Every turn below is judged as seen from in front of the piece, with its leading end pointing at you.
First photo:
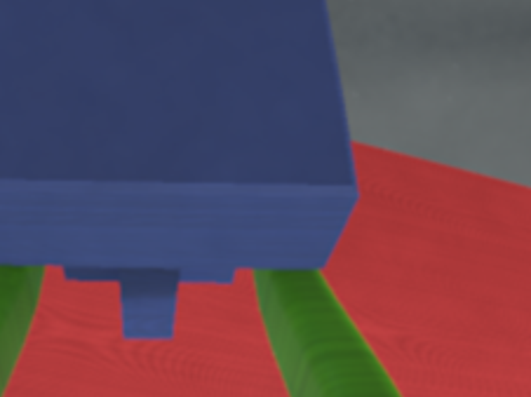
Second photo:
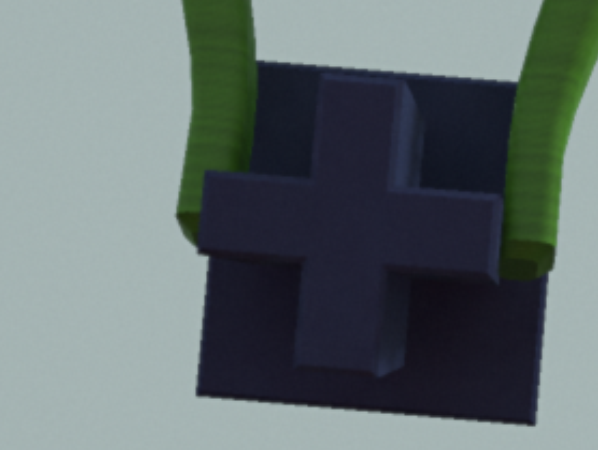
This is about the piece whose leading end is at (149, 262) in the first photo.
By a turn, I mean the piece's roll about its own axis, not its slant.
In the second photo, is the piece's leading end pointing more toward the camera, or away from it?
toward
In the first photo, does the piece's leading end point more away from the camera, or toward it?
away
